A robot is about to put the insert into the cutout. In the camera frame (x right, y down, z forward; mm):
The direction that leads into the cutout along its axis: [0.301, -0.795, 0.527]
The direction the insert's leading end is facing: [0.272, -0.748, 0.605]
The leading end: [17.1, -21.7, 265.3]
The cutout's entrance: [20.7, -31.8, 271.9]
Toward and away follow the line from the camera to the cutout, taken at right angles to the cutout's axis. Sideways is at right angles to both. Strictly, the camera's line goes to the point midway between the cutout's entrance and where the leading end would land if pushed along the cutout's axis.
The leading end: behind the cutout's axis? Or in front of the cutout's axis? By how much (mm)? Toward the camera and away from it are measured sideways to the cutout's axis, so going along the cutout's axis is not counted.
Behind, 0.1 mm
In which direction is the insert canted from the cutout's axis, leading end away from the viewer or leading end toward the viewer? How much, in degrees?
Away, 5.4°
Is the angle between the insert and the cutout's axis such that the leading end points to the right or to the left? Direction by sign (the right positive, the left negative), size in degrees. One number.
-0.8
